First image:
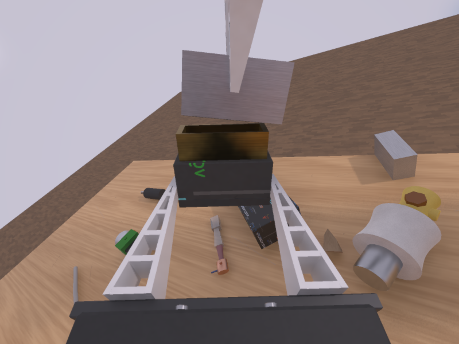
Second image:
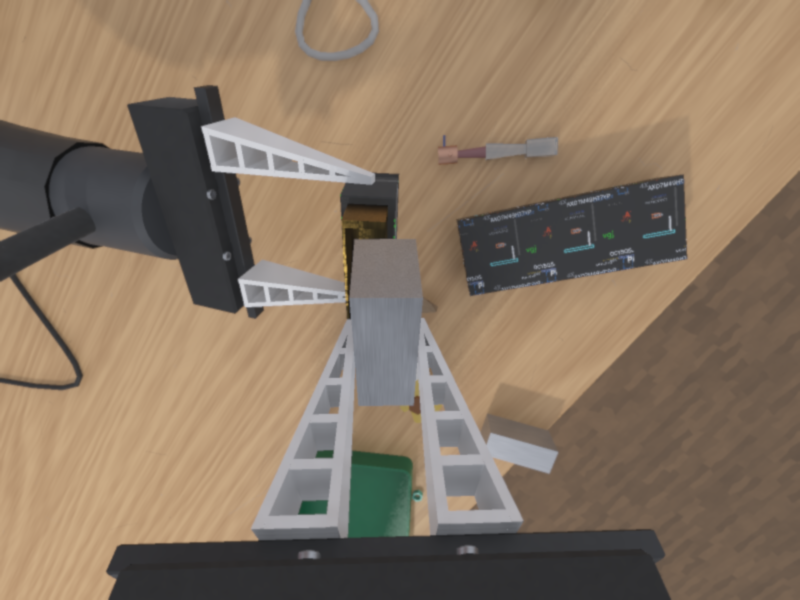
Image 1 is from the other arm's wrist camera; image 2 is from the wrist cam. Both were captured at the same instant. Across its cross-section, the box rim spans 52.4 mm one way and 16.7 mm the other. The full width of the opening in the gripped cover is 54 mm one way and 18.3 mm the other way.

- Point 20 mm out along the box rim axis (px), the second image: (358, 308)
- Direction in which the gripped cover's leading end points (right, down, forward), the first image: [-0.10, 0.90, 0.43]
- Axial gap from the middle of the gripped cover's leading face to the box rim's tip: 4.4 mm
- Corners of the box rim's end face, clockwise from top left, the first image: (180, 125), (264, 122), (269, 131), (175, 134)
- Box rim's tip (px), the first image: (222, 128)
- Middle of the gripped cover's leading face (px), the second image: (385, 298)
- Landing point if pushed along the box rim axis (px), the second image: (385, 292)
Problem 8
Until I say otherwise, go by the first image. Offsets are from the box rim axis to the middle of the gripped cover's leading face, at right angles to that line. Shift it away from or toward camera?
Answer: Toward
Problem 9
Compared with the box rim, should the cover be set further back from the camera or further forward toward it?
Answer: Further forward
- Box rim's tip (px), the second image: (364, 280)
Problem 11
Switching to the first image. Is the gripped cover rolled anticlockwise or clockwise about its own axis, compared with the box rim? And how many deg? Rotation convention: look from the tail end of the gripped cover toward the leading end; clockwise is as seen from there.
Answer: 1° anticlockwise
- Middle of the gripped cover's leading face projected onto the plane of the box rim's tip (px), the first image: (231, 123)
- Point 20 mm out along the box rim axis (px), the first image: (221, 92)
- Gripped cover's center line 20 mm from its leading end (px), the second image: (385, 333)
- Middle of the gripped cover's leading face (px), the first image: (231, 116)
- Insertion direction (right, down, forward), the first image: [0.02, 0.87, 0.50]
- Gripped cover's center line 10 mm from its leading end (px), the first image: (233, 99)
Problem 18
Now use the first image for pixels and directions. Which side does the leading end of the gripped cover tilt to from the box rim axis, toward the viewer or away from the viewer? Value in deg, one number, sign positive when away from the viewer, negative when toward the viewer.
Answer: -4
